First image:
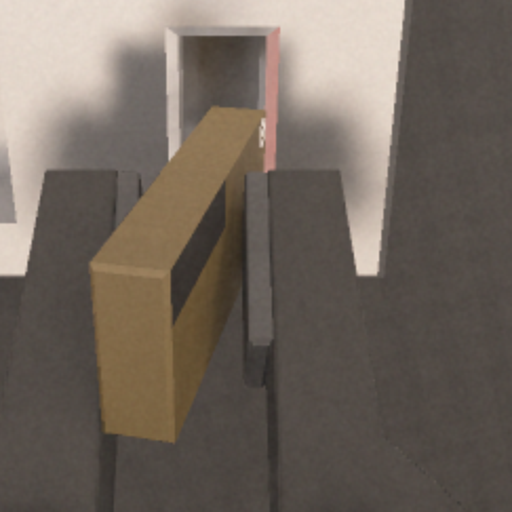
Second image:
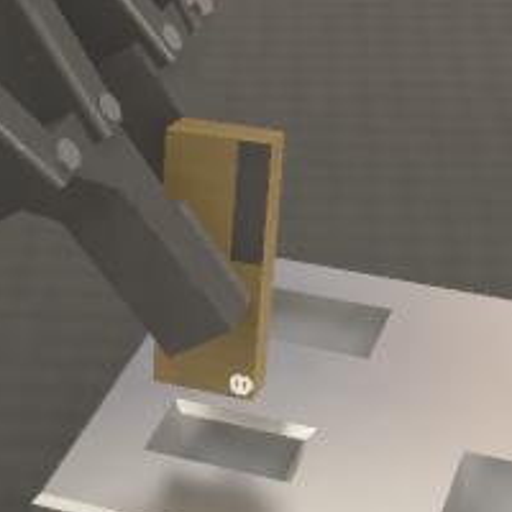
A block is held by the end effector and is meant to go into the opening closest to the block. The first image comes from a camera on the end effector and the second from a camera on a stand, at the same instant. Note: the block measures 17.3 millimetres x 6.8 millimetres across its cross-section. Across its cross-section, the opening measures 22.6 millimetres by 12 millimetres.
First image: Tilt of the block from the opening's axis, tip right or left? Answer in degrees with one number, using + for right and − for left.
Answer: 13

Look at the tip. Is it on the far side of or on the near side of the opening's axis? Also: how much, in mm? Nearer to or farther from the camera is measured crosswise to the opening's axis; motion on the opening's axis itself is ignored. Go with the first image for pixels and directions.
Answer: Far side, 3.3 mm
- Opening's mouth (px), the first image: (222, 120)
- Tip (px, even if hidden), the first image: (239, 172)
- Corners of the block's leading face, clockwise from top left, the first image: (217, 109), (262, 112), (259, 231), (217, 227)
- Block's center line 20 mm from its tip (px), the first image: (201, 239)
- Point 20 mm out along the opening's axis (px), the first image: (223, 171)
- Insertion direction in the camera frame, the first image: [0.00, -0.45, 0.89]
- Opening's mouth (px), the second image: (230, 439)
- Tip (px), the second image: (208, 384)
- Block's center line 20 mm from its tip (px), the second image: (216, 271)
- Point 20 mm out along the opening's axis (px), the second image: (230, 342)
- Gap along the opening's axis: 12.1 mm
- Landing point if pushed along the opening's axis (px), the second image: (209, 442)
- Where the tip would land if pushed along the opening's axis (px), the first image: (236, 141)

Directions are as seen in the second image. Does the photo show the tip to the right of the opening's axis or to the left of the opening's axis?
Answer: Left
